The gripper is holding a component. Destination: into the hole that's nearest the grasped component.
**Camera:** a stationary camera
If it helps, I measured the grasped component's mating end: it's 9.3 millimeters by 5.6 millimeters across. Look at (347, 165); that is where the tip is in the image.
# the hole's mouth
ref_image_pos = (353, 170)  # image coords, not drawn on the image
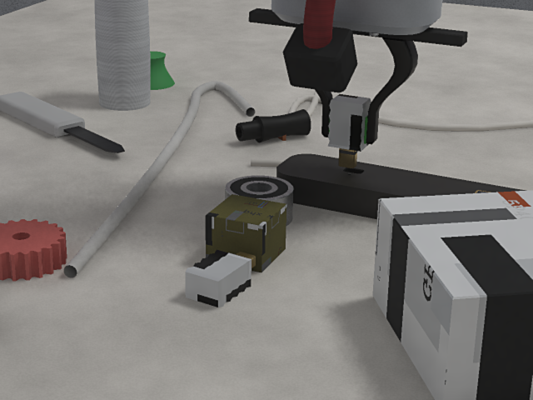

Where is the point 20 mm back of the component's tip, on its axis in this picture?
(349, 131)
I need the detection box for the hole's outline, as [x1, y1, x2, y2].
[343, 167, 364, 173]
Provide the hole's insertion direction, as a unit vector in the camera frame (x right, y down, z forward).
[-0.02, 0.92, 0.38]
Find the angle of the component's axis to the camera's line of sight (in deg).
70
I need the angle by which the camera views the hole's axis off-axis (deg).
70
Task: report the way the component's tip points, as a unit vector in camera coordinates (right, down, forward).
[-0.02, 0.92, 0.38]
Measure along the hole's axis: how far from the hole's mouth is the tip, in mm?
3.0 mm
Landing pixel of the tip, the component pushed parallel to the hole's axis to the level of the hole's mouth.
(347, 171)
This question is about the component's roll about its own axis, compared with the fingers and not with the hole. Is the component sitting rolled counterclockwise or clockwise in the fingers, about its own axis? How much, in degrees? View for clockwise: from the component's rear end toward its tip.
Can't tell exactly from this view: probably between 23° clockwise and 5° counterclockwise. I'd look again from closer, or from another side.
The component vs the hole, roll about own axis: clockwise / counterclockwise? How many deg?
Unclear from this view: probably between 21° clockwise and 7° counterclockwise. I'd look again from closer, or from another side.
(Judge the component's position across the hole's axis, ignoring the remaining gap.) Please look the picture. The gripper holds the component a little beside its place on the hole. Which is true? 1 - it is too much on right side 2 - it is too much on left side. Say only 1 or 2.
2
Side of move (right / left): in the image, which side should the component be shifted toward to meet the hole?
Right
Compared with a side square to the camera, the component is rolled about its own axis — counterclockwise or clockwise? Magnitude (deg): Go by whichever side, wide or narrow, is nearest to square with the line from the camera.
Can't tell exactly from this view: somewhere between 34° clockwise and 6° clockwise. I'd look again from closer, or from another side.
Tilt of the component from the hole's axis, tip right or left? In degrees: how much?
0°
